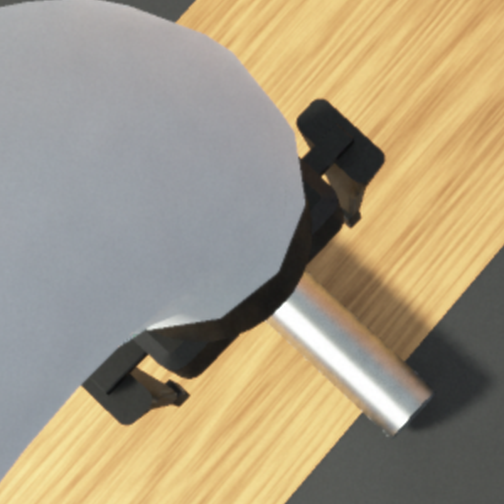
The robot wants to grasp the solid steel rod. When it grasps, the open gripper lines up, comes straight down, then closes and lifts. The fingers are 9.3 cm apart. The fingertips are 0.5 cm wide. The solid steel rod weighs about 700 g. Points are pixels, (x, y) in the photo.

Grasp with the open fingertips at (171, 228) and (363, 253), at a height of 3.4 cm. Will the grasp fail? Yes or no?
Yes
